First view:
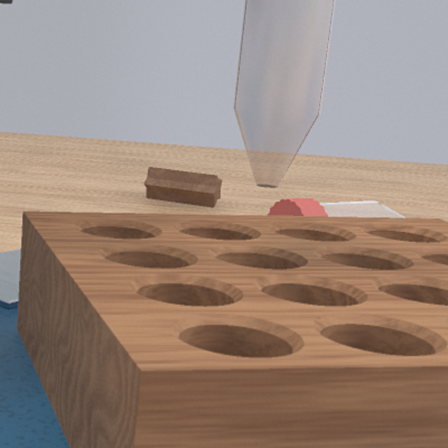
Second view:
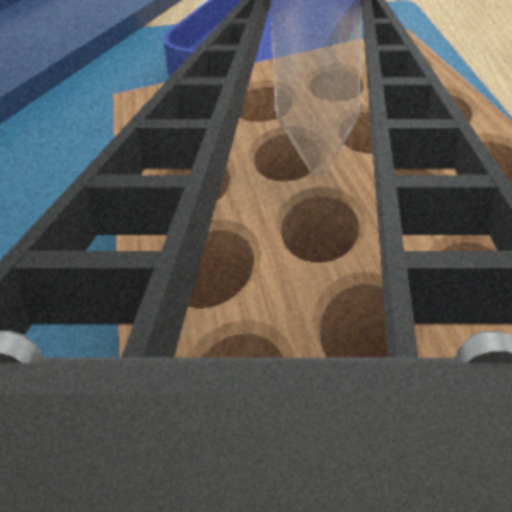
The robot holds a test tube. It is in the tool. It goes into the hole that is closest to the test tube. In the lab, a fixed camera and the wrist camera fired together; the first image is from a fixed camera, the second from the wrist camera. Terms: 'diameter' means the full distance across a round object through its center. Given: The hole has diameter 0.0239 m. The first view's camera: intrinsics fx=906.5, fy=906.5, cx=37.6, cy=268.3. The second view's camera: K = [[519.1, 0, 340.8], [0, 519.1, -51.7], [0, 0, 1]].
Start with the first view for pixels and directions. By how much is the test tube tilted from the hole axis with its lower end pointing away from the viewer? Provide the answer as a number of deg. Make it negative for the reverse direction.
0
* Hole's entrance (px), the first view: (257, 256)
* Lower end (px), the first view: (267, 186)
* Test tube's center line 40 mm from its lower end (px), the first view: (285, 39)
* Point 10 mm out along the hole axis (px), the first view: (261, 221)
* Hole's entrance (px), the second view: (320, 222)
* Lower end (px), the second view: (319, 168)
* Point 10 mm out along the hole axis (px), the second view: (319, 196)
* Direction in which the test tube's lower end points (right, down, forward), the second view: [0.00, 0.94, 0.34]
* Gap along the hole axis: 20.4 mm
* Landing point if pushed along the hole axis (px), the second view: (320, 221)
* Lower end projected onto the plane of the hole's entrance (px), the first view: (258, 256)
